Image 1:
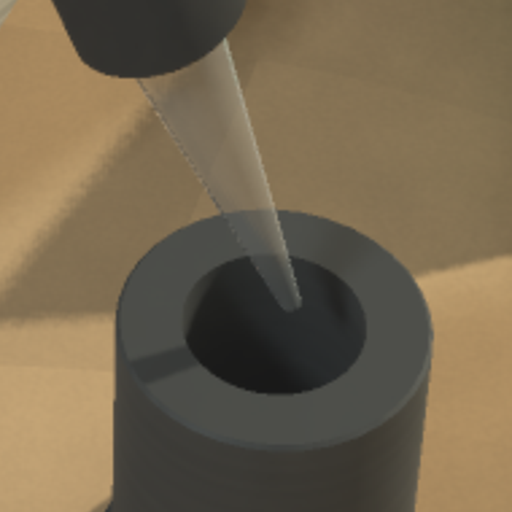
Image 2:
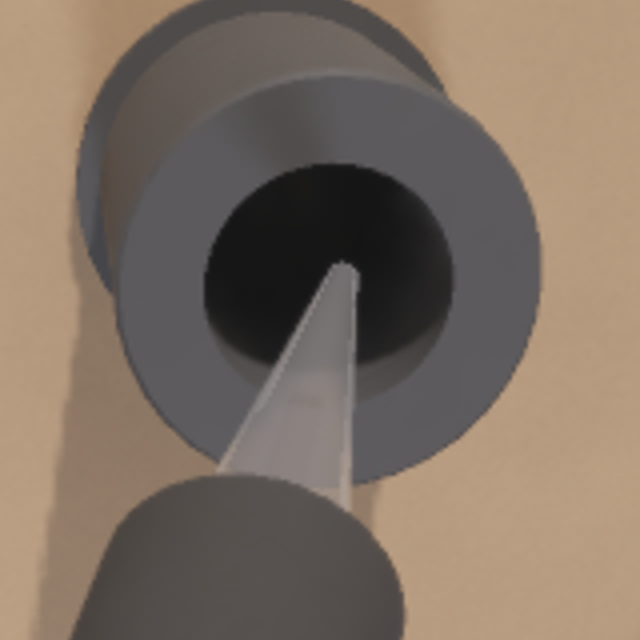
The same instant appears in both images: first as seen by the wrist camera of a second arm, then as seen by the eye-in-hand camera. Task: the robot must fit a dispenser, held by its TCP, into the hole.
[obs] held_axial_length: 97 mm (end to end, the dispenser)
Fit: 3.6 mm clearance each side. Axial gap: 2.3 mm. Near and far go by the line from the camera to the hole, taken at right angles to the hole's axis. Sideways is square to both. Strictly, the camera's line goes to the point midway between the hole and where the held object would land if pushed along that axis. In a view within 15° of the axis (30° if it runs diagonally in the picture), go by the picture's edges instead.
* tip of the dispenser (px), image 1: [290, 303]
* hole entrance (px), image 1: [273, 323]
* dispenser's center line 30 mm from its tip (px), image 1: [182, 63]
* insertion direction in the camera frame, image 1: [0.04, 0.76, 0.65]
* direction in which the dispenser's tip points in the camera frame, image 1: [0.37, 0.75, 0.55]
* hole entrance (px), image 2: [328, 288]
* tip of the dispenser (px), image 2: [343, 275]
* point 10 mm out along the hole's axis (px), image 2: [350, 327]
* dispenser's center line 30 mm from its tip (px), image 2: [268, 536]
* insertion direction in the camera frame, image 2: [-0.01, -0.34, 0.94]
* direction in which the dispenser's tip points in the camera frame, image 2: [0.24, -0.54, 0.80]
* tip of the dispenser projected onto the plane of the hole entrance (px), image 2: [338, 267]
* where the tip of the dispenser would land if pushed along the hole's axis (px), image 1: [289, 320]
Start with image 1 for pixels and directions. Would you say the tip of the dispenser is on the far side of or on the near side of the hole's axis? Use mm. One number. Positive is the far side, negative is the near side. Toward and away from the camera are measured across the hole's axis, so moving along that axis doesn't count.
0.5
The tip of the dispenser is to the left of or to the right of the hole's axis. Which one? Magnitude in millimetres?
right, 1.4 mm
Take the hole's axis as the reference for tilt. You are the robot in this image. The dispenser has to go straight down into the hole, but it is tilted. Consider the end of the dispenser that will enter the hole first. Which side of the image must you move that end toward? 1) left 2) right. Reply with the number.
1
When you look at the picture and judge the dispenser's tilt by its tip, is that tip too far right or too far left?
The tip is too far right.
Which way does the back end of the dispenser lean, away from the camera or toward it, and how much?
Away from the camera, 2 degrees.
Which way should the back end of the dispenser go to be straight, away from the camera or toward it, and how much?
Toward the camera, 2 degrees.
